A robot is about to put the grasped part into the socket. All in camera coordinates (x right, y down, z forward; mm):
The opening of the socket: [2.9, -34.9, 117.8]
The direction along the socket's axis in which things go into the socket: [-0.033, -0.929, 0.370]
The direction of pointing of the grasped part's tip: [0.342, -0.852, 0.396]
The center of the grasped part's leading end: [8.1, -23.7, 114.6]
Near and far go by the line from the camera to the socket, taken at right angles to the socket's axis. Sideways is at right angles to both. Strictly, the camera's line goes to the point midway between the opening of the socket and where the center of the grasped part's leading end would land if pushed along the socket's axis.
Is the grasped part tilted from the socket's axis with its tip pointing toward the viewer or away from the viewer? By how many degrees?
5.1 deg away
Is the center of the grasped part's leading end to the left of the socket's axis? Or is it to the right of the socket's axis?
Right
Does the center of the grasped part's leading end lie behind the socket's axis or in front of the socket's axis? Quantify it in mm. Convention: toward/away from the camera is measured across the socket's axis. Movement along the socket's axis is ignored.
1.6 mm behind
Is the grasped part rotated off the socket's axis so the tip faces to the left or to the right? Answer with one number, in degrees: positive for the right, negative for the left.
21.5
